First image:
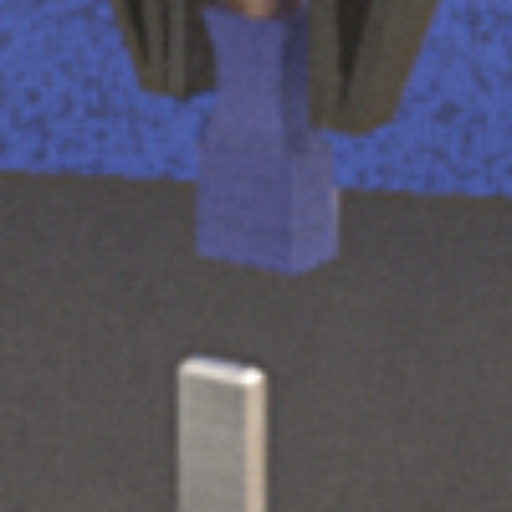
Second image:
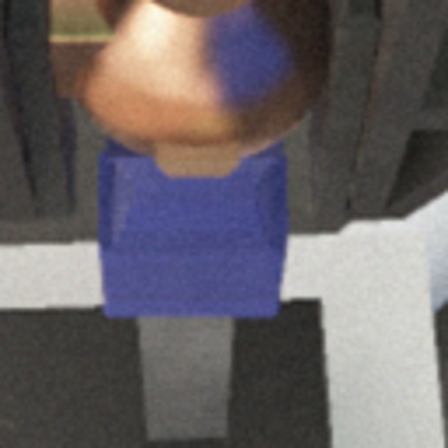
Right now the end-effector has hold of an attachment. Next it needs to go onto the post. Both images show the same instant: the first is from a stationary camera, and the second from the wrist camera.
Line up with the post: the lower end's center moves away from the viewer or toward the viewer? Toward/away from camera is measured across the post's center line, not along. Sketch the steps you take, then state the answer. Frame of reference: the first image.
The first image: lower end at (266, 256), post at (221, 365)
The second image: lower end at (191, 270), post at (184, 216)
Let g be the gap along the axis, d the offset away from the first image's camera, and s the offset to the right in the first image
s ≈ 5.0 mm
In the first image it looks 12.1 mm out along the axis: 0.93 g + 0.36 d = 12.1
In the second image it looks -4.2 mm out along the axis: 0.4 g - 0.74 d - 0.54 s = -4.2
Solving: g = 10.1 mm, d = 7.5 mm
So: Toward

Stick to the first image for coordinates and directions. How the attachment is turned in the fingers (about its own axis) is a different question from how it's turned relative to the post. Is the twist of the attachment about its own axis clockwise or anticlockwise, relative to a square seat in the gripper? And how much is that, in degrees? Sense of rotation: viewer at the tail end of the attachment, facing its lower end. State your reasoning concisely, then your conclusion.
Across its lower end, its midline runs from (217, 245) to (315, 267)
Square in the fingers, that would run from (217, 244) to (315, 267)
So it's rolled about 0°
So: 0 deg

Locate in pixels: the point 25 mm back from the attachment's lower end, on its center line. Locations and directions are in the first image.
(263, 37)

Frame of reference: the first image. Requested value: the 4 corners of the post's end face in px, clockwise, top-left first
(189, 361), (198, 356), (252, 369), (244, 374)

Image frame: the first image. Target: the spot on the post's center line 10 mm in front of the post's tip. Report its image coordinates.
(220, 279)

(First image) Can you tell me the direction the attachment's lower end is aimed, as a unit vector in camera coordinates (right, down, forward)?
[0.00, 0.93, 0.36]

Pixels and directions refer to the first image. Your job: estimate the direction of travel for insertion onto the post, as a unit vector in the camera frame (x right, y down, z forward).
[-0.01, 0.93, 0.37]

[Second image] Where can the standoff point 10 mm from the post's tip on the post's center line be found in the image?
(183, 165)

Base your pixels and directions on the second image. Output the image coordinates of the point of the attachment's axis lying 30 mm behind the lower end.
(195, 89)

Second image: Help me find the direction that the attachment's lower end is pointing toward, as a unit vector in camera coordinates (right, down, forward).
[-0.01, 0.41, 0.91]

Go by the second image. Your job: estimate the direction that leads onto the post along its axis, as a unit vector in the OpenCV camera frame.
[0.00, 0.41, 0.91]

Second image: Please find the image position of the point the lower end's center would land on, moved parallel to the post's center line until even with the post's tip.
(191, 315)

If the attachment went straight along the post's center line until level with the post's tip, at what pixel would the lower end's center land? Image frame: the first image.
(266, 341)

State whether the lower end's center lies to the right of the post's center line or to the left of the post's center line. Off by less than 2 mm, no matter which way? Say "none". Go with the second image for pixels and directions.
none

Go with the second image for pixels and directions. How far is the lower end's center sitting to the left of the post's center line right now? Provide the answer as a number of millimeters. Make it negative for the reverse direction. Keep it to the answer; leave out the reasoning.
-0.5

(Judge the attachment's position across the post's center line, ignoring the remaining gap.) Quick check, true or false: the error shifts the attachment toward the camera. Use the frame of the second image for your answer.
True

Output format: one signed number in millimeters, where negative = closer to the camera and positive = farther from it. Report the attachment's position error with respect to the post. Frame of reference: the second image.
-9.1
